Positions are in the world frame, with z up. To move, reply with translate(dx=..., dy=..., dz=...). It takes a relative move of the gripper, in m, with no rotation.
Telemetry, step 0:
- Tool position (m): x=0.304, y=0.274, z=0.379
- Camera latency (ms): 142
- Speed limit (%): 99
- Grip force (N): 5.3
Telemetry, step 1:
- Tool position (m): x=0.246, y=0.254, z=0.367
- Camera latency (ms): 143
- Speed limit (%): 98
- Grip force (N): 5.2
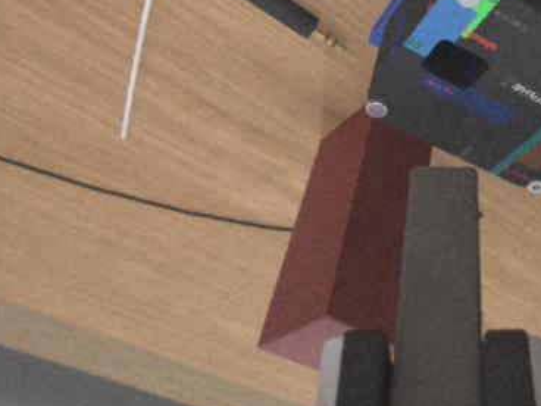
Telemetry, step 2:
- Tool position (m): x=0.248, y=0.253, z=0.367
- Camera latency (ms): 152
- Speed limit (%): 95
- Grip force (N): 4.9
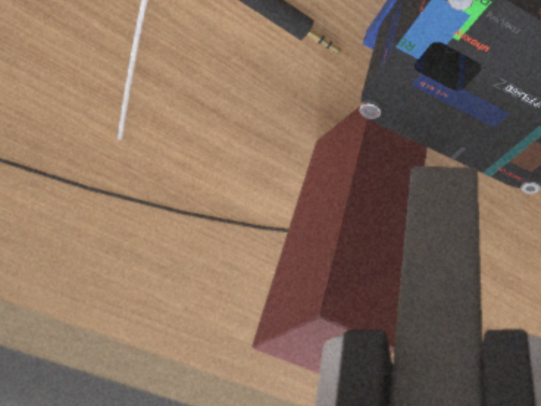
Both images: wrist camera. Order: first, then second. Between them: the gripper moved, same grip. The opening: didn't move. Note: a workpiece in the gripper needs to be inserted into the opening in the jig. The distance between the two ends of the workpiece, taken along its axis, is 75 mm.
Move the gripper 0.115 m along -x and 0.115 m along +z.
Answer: translate(dx=-0.115, dy=0.000, dz=0.115)
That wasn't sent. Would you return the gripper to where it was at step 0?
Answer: translate(dx=0.056, dy=0.021, dz=0.012)
